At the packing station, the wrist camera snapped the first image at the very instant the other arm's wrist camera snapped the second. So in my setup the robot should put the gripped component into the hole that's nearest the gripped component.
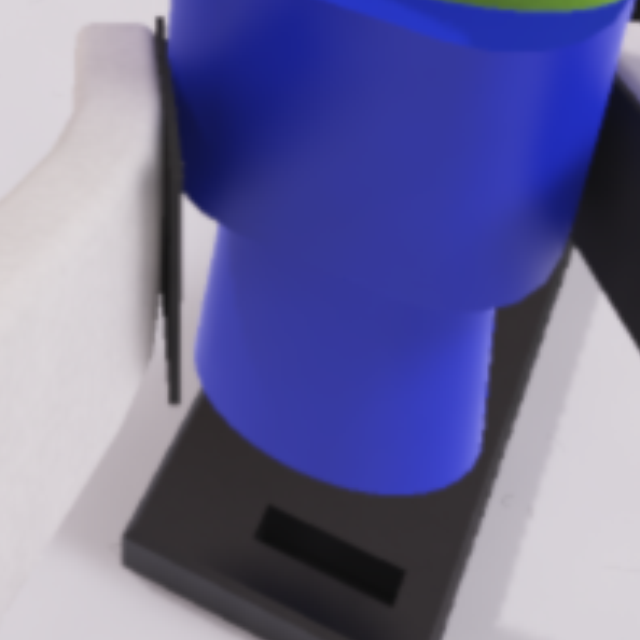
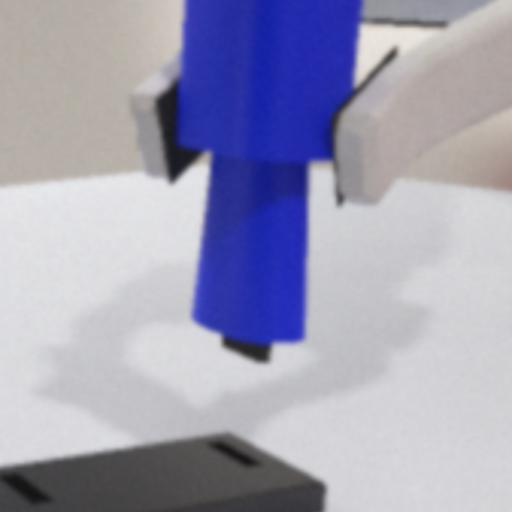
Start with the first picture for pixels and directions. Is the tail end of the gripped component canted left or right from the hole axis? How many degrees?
0°

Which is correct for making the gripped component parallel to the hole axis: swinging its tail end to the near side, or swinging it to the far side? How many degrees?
0°

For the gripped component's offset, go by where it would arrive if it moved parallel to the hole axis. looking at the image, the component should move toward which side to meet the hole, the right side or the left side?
the right side

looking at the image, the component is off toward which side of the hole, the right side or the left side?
the left side

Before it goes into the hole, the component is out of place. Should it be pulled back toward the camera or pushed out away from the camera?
Pulled back

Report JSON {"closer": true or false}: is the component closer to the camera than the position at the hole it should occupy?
{"closer": false}

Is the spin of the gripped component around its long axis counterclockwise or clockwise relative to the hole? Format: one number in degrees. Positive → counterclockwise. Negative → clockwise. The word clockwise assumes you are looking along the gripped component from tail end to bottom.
0

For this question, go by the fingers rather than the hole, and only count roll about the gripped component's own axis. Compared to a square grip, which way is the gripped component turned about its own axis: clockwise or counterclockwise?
clockwise
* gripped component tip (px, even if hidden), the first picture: x=328, y=424
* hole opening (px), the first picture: x=328, y=554
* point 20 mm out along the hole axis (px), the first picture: x=346, y=452
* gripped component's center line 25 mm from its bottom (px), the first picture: x=351, y=268
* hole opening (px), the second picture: x=234, y=453
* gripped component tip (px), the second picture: x=245, y=355
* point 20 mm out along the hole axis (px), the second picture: x=240, y=361
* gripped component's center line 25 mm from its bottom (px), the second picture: x=254, y=229
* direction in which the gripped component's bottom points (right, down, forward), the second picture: [-0.06, 0.93, 0.37]
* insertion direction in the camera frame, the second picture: [-0.07, 0.93, 0.36]
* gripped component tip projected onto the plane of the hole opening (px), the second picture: x=237, y=457
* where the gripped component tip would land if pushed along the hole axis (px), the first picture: x=311, y=538
